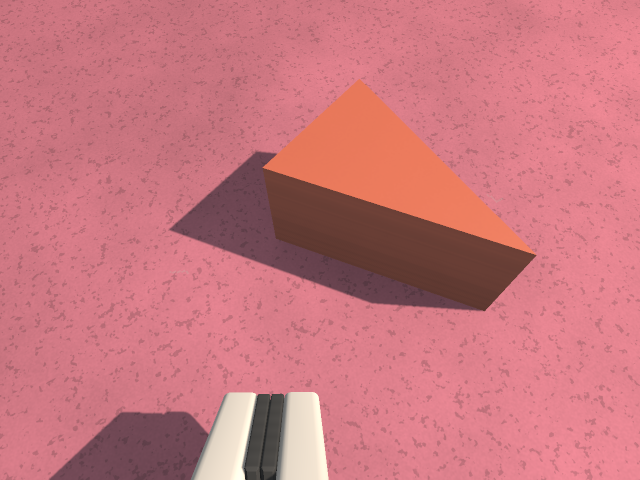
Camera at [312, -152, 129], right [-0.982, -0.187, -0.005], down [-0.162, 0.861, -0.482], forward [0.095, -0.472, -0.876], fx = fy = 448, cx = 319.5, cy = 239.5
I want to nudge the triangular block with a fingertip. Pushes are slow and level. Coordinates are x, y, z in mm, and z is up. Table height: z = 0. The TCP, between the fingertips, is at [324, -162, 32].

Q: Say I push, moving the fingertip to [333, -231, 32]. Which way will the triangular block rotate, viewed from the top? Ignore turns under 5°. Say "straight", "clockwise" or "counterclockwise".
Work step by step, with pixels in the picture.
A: The push goes from [272, 421] to [302, 151].
In the picture, it goes mostly up.
The center of mass is at [372, 200]. Projected to the push's height, it's at [377, 172].
The push's line passes left of the center of mass.
Pushing up, left of the center of mass, turns it clockwise.
Answer: clockwise

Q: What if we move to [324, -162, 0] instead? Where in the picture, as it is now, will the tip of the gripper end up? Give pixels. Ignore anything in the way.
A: [284, 436]

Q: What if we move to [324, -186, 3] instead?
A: [302, 346]
